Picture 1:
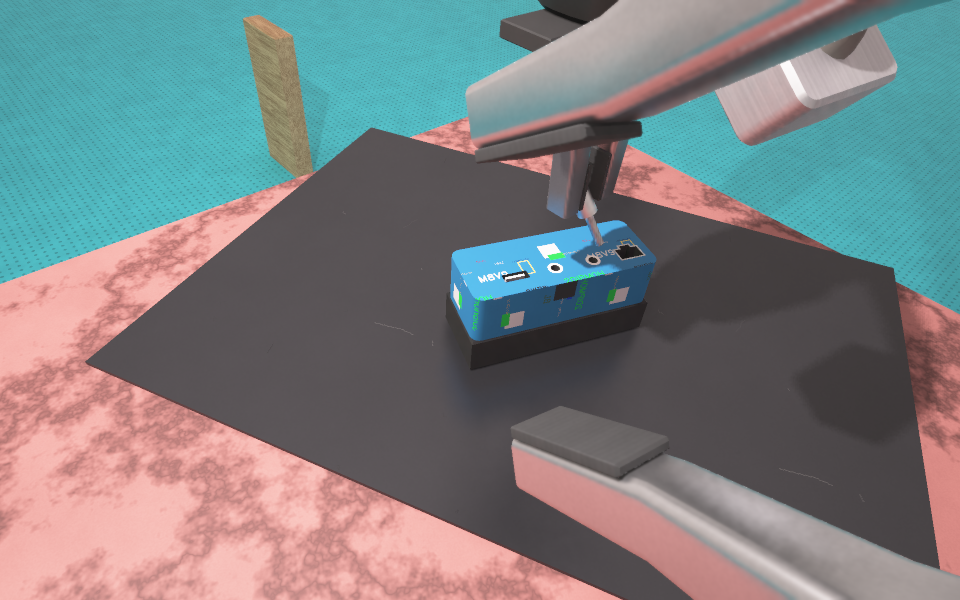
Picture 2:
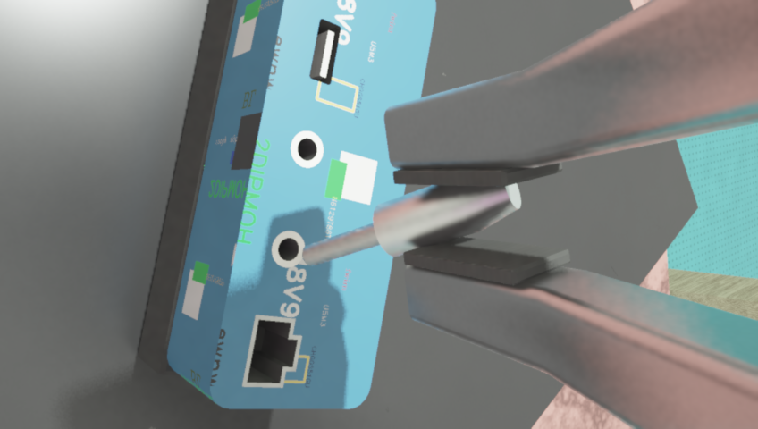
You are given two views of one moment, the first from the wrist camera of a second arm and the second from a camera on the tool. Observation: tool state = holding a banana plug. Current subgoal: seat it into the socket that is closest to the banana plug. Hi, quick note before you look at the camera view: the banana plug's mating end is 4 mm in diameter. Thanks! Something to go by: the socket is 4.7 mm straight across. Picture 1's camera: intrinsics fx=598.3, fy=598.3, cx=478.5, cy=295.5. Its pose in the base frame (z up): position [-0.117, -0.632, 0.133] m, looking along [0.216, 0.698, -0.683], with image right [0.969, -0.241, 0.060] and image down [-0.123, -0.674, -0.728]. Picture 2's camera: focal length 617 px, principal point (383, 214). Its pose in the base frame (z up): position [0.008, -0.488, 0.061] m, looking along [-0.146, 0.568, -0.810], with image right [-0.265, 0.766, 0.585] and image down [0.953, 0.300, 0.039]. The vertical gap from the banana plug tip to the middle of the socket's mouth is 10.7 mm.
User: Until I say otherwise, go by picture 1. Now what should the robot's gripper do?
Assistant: Tilt the banana plug's tail end 30° right, pivoting on its leading end. Move the banana plug 1.5 mm left and 0.8 mm away from the camera. Then push it straight in.
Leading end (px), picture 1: (600, 244)
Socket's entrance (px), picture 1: (593, 260)
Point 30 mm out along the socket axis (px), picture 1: (605, 209)
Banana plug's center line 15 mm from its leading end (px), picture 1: (589, 218)
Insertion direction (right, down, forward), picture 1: [-0.06, 0.73, 0.68]
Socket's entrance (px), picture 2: (288, 249)
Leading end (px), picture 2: (307, 256)
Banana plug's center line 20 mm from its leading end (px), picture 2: (398, 226)
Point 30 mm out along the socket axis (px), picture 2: (375, 265)
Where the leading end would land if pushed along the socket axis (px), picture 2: (280, 251)
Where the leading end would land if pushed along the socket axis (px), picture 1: (595, 261)
